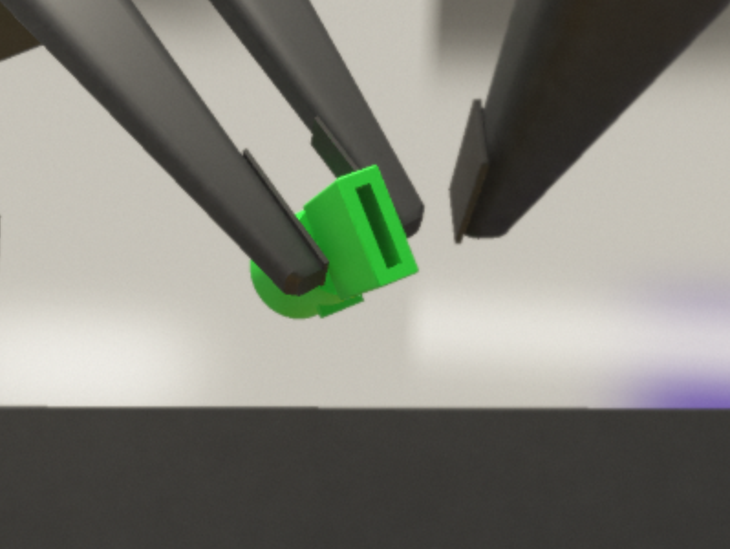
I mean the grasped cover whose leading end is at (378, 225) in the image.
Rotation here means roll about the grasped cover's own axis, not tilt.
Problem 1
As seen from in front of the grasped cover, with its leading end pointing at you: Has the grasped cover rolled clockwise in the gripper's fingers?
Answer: yes

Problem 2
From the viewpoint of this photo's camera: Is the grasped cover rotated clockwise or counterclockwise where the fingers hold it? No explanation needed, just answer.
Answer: clockwise

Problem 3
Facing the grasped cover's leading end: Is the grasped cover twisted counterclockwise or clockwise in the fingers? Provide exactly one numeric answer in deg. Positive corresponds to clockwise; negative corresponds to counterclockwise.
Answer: 6.1

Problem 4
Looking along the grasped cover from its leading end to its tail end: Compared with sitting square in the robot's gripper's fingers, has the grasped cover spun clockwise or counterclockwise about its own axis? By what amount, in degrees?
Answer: 6.1° clockwise
